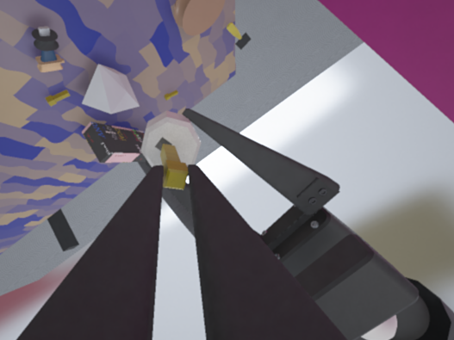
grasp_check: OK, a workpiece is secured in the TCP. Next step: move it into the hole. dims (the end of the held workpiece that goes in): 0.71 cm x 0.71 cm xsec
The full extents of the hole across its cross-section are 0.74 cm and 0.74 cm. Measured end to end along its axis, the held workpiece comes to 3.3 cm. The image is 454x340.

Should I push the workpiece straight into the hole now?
No. Tilt the workpiece's rear end 7 deg to the left and 5 deg nearer to the camera, pivoting on its leading end. Twist it 24 deg clockwise, as seen from its rear end. Shift the workpiece 2.2 mm to the left and 1.6 mm nearer to the camera. Then slide it straight in.
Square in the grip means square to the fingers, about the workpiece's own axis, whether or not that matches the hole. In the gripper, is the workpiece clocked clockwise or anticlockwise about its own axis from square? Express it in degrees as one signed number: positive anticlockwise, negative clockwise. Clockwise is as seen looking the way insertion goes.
-15
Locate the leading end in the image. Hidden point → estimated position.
(167, 150)
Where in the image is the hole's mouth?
(163, 145)
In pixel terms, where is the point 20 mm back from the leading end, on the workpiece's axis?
(172, 166)
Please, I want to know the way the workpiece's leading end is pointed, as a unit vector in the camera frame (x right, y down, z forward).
[-0.17, -0.47, 0.86]
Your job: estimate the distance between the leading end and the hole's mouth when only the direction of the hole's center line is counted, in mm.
3.3
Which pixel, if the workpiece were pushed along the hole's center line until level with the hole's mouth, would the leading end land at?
(167, 148)
